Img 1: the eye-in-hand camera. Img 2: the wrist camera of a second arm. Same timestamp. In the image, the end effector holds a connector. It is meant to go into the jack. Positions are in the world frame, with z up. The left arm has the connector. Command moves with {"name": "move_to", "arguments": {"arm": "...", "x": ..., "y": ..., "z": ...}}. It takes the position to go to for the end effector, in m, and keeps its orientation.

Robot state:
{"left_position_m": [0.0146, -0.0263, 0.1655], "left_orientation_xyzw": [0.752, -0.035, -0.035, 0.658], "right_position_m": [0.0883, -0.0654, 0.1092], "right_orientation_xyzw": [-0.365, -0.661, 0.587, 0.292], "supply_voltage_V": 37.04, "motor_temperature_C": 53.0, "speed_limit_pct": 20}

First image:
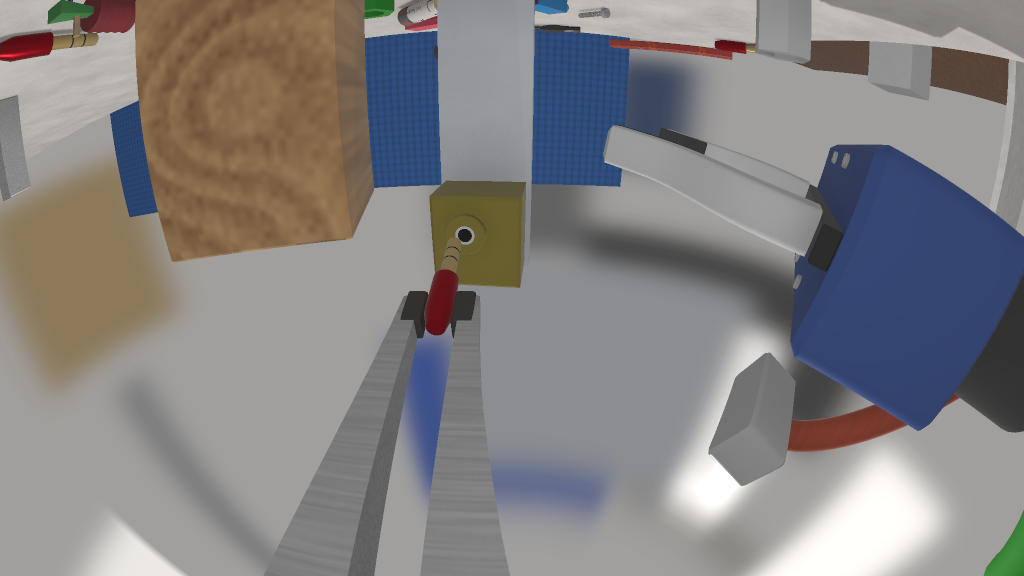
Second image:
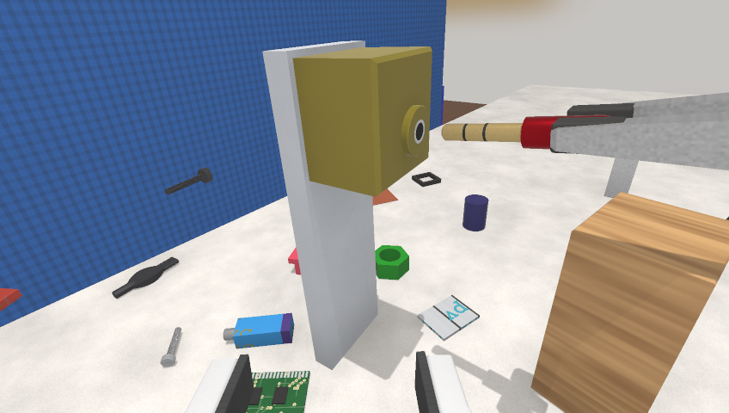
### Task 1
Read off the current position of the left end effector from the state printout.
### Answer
[0.0146, -0.0263, 0.1655]
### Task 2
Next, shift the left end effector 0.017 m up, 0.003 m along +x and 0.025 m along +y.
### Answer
{"name": "move_to", "arguments": {"arm": "left", "x": 0.0176, "y": -0.0013, "z": 0.1825}}
